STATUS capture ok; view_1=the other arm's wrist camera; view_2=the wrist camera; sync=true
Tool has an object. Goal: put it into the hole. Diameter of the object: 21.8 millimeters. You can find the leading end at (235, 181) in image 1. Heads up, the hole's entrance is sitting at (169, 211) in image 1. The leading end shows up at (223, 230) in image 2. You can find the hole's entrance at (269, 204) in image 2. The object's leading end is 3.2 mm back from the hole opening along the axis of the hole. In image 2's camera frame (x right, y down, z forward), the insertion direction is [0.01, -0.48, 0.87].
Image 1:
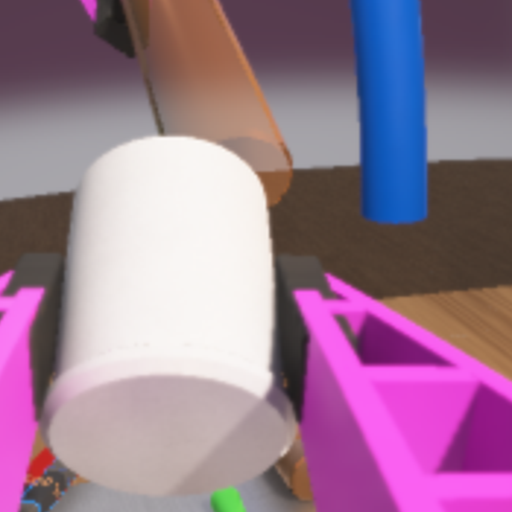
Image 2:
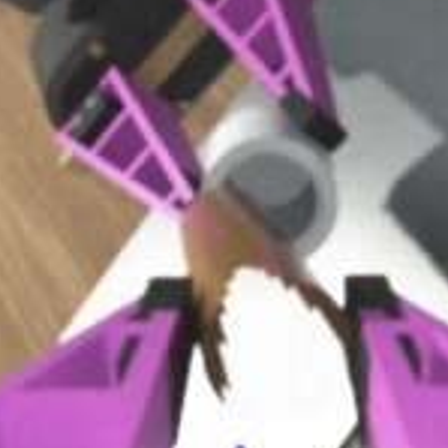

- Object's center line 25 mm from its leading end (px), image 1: (206, 103)
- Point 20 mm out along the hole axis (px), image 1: (170, 141)
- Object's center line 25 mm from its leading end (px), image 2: (233, 251)
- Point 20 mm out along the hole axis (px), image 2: (268, 228)
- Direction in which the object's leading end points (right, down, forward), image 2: [-0.13, -0.38, 0.91]
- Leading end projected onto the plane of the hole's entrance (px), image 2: (224, 226)
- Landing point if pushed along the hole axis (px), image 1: (236, 193)
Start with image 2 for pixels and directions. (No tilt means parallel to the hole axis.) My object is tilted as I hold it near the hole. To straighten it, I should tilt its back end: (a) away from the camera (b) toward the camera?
a
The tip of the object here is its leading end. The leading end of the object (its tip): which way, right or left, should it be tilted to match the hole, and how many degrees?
Right, 7°
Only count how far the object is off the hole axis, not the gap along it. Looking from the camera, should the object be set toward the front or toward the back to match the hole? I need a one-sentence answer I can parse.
It should be set toward the front.
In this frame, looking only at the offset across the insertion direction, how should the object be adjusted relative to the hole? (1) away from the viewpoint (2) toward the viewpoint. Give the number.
2
